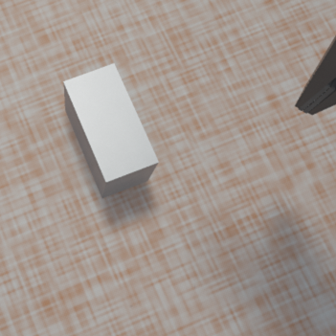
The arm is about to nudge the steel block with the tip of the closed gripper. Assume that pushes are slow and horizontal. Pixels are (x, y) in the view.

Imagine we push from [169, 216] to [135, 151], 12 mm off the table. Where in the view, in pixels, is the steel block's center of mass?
[107, 133]

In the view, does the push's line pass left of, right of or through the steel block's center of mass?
Right of it

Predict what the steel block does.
It slides, and turns counterclockwise by about 20° (seen from above).
